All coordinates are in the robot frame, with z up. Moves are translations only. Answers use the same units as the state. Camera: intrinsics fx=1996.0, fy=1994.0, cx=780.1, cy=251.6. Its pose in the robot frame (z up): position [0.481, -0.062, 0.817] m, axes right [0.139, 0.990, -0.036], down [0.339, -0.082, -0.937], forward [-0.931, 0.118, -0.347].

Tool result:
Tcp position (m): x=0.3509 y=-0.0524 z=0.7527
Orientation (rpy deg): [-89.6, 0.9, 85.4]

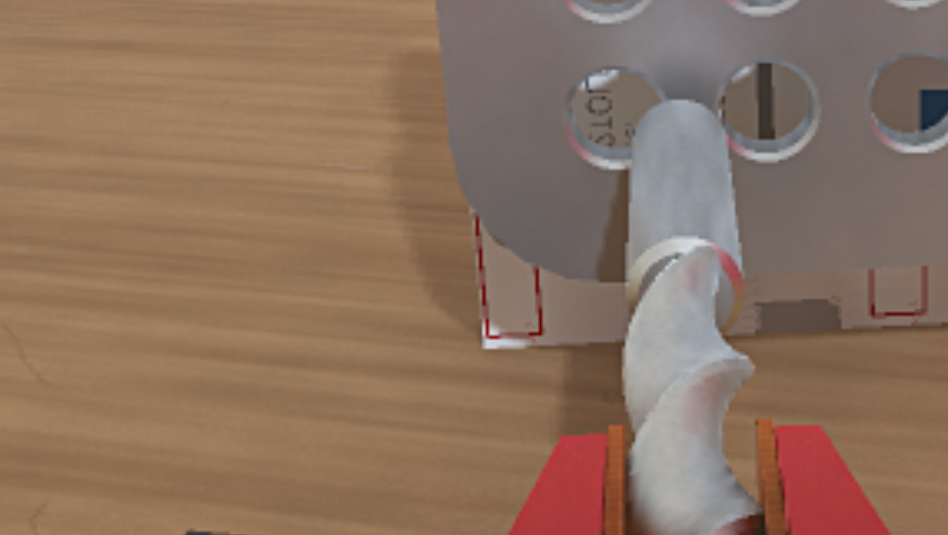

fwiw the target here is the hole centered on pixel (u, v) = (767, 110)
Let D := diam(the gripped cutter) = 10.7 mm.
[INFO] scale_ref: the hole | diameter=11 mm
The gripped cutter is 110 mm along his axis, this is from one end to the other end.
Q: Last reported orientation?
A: [-89.6, 0.9, 85.4]
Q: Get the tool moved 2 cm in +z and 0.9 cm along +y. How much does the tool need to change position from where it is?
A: x=0.0000 y=0.0090 z=0.0200
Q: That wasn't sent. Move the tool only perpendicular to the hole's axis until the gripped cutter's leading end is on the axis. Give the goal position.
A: x=0.3517 y=-0.0421 z=0.7539
